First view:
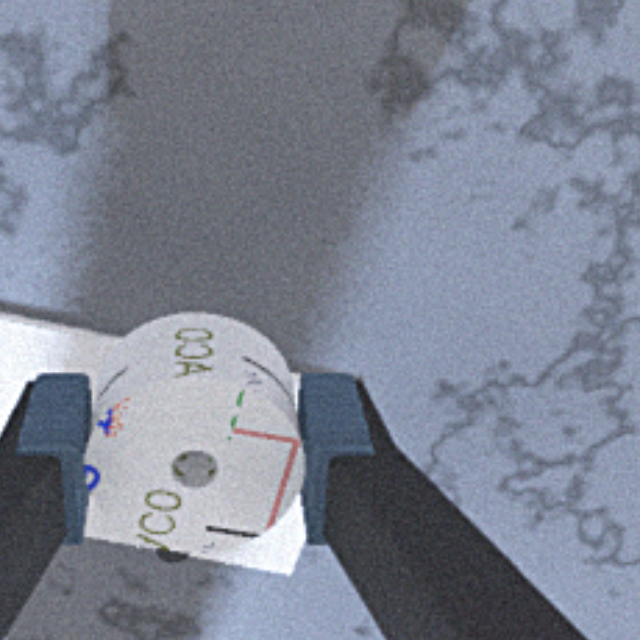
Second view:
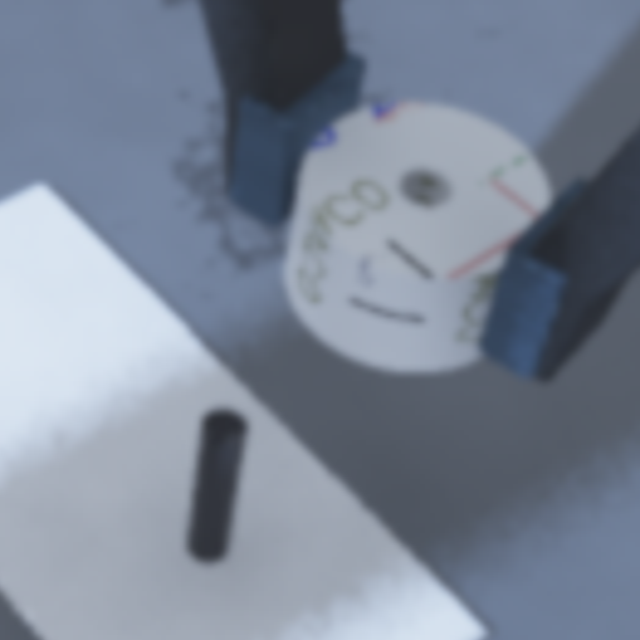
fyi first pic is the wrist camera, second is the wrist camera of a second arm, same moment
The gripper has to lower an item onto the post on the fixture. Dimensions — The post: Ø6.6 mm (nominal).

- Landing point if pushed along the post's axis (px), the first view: (194, 393)
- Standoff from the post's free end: 1.1 mm
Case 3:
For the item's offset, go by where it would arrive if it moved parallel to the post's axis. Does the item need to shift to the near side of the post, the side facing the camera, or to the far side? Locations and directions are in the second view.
near
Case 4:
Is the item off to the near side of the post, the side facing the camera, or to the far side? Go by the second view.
far
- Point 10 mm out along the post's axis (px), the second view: (231, 373)
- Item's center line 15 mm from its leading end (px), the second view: (420, 207)
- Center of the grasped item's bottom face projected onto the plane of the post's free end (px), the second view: (401, 289)
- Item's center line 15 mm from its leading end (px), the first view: (194, 454)
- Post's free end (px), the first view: (172, 553)
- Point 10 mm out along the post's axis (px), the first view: (171, 595)
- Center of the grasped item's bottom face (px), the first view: (194, 397)
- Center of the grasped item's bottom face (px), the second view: (402, 283)
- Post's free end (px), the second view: (224, 422)
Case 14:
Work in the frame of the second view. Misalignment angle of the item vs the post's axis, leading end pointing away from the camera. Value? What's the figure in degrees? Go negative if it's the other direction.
0
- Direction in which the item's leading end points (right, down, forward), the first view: [0.00, -0.44, 0.90]
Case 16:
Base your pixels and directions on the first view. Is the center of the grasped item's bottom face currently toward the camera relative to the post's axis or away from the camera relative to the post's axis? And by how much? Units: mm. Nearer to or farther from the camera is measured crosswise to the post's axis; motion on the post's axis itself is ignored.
Toward, 35.8 mm
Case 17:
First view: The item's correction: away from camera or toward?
Away from the camera.
